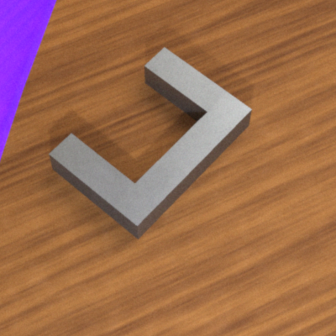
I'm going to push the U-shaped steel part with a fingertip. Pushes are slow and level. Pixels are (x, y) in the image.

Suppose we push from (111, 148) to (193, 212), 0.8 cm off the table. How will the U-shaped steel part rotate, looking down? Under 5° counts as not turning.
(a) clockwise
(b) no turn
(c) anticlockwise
c
